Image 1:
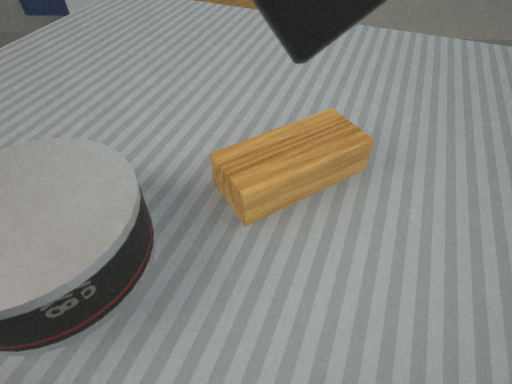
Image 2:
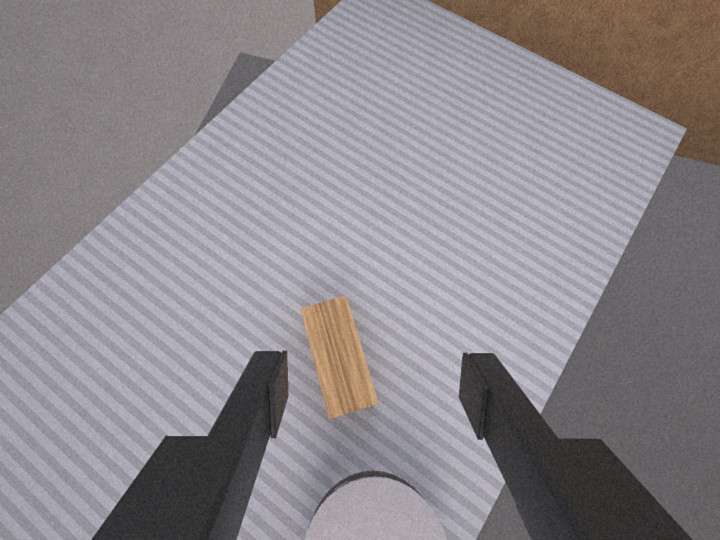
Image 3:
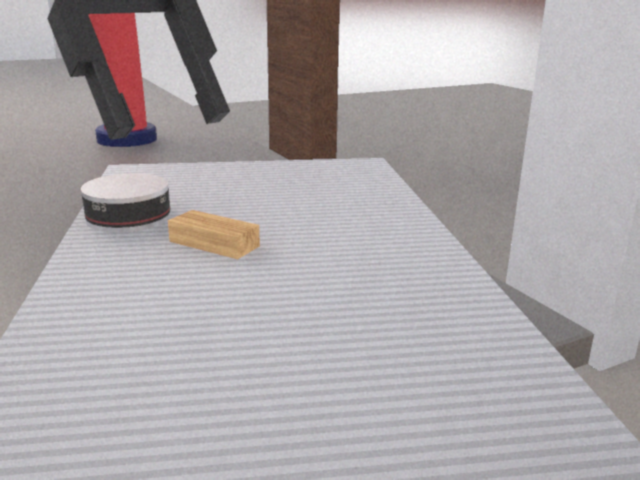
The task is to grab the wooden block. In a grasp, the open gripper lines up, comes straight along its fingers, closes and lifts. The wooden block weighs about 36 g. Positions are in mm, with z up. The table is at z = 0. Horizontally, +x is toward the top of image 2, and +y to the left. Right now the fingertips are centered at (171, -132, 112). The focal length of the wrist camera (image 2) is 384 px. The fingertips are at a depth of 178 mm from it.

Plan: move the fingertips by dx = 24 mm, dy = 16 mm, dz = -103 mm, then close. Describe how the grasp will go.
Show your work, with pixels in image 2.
Open fingertips: (290, 352) and (399, 353)
Their height above the table: 8 mm
Way in: clear.
The fingers overlap it by 25 mm from their tips.
Width at the pads: 44 mm
Once gripped, the pads press on it head-on.
Weight: about 36 g
Center of mass: (338, 355)
The pads can hold that.
Answer: It's held firmly, and lifts cleanly.
